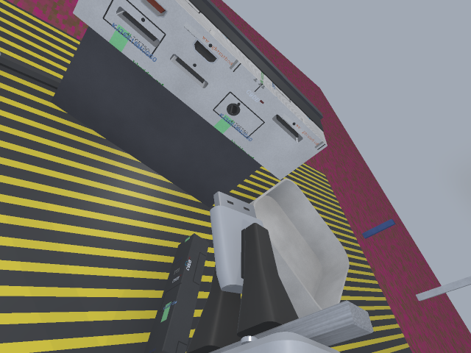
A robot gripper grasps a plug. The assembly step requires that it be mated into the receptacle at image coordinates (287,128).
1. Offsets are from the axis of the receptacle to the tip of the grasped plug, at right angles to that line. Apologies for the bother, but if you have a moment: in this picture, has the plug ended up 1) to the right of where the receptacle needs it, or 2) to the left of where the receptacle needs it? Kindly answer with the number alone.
2

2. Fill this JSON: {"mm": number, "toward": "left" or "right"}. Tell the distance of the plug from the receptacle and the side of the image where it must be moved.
{"mm": 31, "toward": "right"}

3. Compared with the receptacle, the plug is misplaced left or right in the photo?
Left

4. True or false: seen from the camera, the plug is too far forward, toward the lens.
False

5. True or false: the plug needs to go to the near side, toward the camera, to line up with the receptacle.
True

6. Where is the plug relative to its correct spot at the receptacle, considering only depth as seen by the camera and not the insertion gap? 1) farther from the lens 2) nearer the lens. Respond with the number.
1

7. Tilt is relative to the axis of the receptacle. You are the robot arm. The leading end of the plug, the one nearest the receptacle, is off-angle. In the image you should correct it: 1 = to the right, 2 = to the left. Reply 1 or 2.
1

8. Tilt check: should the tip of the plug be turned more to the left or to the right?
right

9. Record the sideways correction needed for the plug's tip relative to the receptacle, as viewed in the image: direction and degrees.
Right, 12.3°

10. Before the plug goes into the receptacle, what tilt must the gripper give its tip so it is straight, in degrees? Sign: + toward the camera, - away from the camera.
-12.1°

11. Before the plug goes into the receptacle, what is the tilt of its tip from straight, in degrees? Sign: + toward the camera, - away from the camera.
+12.1°
